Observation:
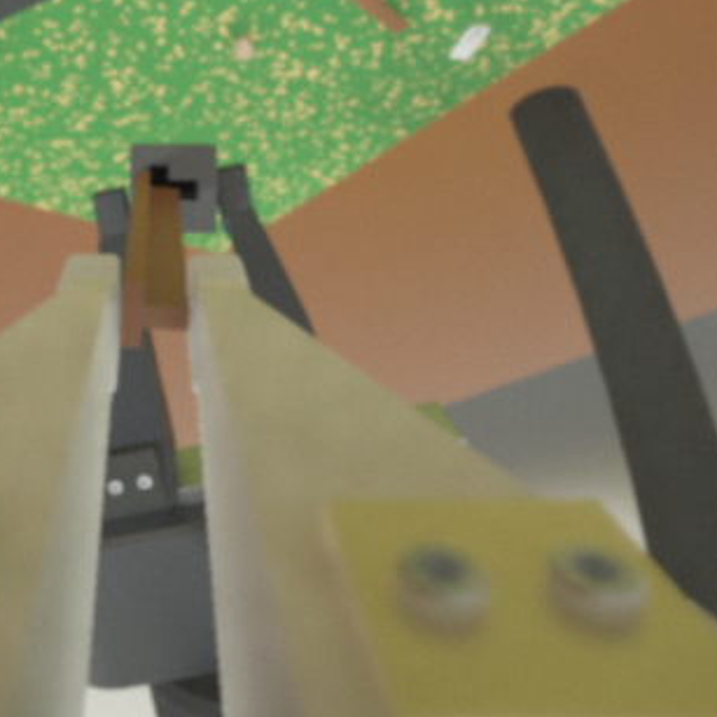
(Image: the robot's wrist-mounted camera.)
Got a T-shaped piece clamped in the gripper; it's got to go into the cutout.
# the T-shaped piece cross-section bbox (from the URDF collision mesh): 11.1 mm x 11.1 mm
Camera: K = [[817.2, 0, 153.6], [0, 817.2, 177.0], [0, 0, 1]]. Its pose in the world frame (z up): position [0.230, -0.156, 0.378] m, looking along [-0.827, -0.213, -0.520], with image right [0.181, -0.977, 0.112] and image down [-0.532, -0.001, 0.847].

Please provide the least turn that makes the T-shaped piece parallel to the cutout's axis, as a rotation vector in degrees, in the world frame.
[-2, 10, -1]
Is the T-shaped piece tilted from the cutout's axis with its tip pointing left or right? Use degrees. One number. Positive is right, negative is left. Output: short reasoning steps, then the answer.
Tip at [155, 194]
50 mm back along its center line: [155, 260]
If it were straight, that would be at [156, 213]
The difference has a component of 1.0 px left
At about 5.18 px/mm, that's 1.0 / 5.18 = 0.2 mm
Its tail end leans asin(0.2 / 50) = 0° that way
Final answer: 0
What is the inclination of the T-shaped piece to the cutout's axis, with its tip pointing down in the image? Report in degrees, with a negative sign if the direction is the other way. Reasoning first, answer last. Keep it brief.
Tip at [155, 194]
50 mm back along its center line: [155, 260]
If it were straight, that would be at [156, 213]
The difference has a component of 47.7 px down in the image
At about 5.16 px/mm, that's 47.7 / 5.16 = 9.2 mm
Its tail end leans asin(9.2 / 50) = 11° that way, so its tip points up in the image
Final answer: -11
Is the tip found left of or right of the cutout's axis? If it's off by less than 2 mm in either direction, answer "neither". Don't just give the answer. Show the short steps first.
Tip at [155, 194], cutout at [173, 189]
Gap along the axis ≈ 1.8 mm
Pushed straight in, it lands at [155, 194]
Its miss has a component of 17.4 px left
Scale that way ≈ 3.92 px/mm
Offset = 17.4 / 3.92 = 4.4 mm
Final answer: Left
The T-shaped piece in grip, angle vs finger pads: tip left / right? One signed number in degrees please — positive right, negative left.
0
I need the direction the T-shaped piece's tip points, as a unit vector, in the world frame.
[-0.68, -0.21, -0.70]
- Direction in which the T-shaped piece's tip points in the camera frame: [0.00, -0.24, 0.97]
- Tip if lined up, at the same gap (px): [173, 190]
